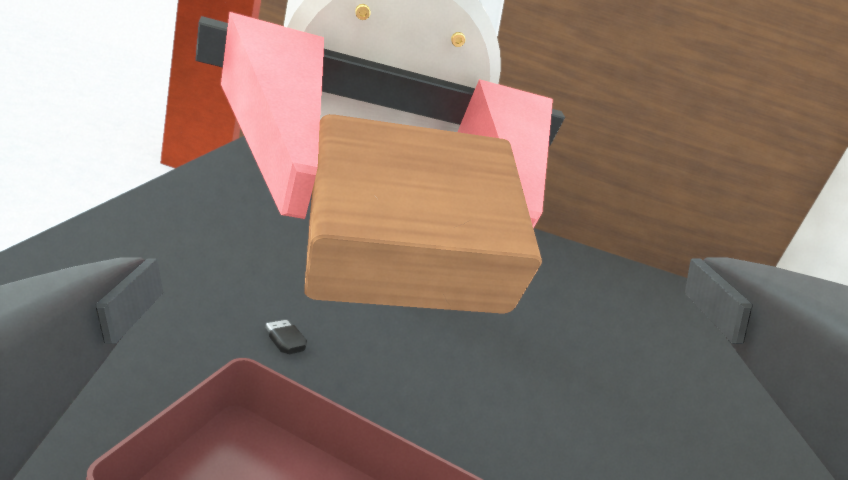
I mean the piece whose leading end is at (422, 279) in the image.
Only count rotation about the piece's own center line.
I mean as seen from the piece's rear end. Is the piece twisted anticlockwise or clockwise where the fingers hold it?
clockwise
